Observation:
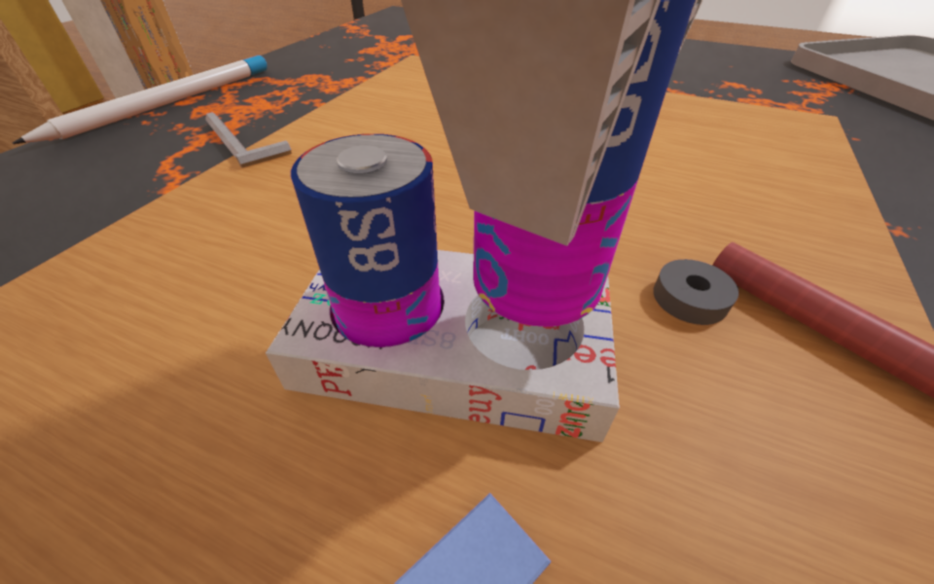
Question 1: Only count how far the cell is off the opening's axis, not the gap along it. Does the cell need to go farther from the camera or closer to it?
Farther from the camera, by 3.5 mm.
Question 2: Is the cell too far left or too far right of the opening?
right
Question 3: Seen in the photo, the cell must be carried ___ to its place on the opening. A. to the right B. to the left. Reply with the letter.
B
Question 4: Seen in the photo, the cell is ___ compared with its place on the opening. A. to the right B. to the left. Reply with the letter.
A
